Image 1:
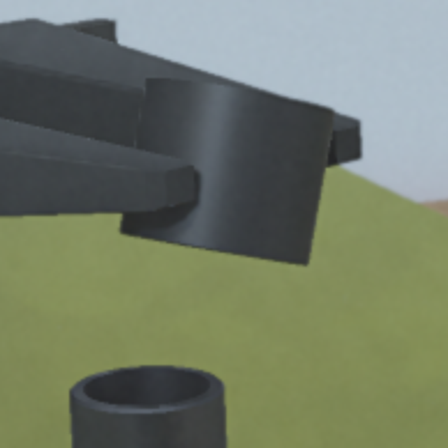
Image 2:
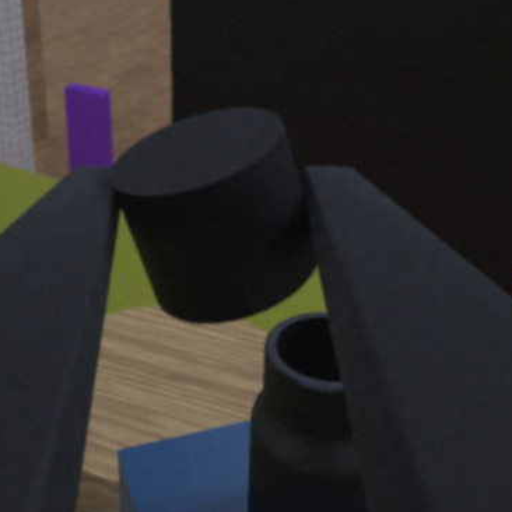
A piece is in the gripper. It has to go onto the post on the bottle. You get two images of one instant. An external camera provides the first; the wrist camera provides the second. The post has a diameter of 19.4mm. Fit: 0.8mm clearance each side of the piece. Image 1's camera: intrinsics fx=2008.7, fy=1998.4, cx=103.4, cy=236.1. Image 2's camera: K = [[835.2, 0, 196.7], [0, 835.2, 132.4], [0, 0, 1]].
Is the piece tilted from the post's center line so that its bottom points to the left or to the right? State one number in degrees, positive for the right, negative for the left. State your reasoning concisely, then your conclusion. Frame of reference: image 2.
Bottom at [236, 270]
20 mm back along its center line: [195, 149]
If it were straight, that would be at [239, 143]
The difference has a component of 43.5 px to the left
At about 7.38 px/mm, that's 43.5 / 7.38 = 5.9 mm
Its top leans asin(5.9 / 20) = 17° that way, so its bottom points to the right
Final answer: 17
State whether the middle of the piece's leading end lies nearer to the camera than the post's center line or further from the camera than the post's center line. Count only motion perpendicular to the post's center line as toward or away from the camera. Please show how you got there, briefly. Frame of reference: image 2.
Image 2: bottom at [236, 270], post at [328, 347]
Image 1: bottom at [213, 250], post at [146, 386]
Let g be the gap along the axis, d the offset away from image 2's camera, and s the offset to the right in image 2
s ≈ -13.9 mm
In image 2 it looks 9.2 mm out along the axis: 0.8 g + 0.59 d + 0.04 s = 9.2
In image 1 it looks 17.0 mm out along the axis: 0.96 g - 0.23 d - 0.17 s = 17.0
Solving: g = 14.5 mm, d = -3.1 mm
Final answer: Nearer
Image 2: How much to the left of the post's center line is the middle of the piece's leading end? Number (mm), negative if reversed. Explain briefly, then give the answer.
Bottom at [236, 270], post at [328, 347]
Gap along the axis ≈ 14.5 mm
Pushed straight on, it lands at [235, 353]
Its miss has a component of 92.6 px to the left
Scale that way ≈ 6.65 px/mm
Offset = 92.6 / 6.65 = 13.9 mm
Final answer: 13.9
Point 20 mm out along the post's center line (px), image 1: [139, 229]
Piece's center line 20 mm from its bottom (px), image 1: [240, 95]
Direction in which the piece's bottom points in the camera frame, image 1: [-0.17, 0.99, 0.01]
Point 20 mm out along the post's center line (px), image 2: [336, 232]
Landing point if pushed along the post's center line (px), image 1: [217, 358]
